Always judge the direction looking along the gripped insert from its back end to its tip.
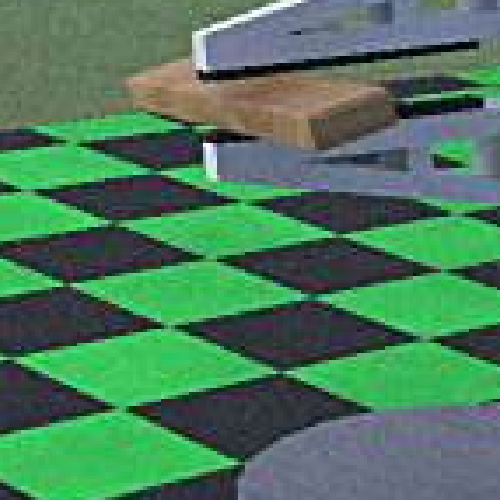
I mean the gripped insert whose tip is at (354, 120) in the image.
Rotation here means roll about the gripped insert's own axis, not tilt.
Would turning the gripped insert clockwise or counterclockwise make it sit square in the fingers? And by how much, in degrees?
12 degrees counterclockwise
